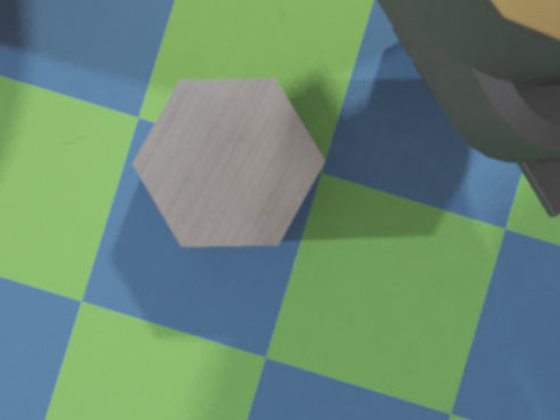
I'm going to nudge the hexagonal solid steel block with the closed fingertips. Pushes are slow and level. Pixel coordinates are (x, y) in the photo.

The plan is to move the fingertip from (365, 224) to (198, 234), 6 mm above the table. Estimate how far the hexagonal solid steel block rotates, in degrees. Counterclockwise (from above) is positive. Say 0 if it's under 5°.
-38
